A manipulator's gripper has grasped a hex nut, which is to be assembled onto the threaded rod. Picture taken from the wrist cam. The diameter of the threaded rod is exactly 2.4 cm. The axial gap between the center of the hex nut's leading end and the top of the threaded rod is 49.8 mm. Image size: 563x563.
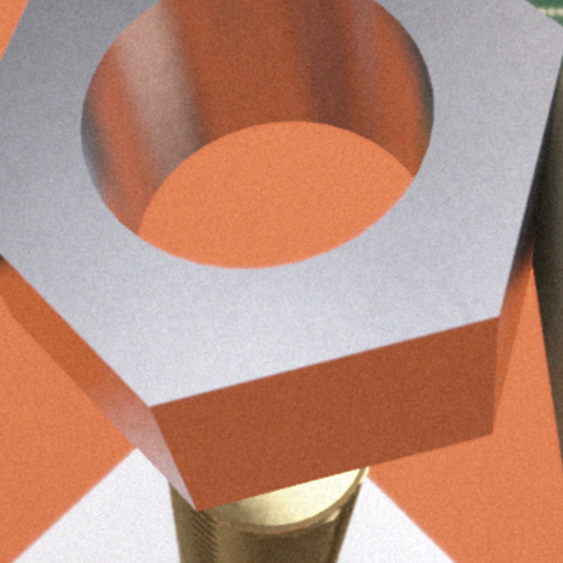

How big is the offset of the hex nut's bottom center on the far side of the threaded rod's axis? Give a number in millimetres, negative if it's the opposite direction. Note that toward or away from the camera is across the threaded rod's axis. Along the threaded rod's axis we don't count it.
0
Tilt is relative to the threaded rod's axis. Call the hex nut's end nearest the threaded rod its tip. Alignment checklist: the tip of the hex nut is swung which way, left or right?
right
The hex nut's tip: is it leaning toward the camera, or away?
toward
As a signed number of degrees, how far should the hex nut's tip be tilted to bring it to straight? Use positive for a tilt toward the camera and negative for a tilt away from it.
-5°
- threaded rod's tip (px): [269, 425]
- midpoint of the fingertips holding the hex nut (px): [263, 162]
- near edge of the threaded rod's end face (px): [261, 524]
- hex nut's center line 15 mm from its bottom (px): [263, 151]
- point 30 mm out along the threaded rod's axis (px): [277, 333]
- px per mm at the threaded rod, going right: 9.1
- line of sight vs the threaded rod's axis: 16°
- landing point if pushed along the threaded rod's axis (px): [269, 424]
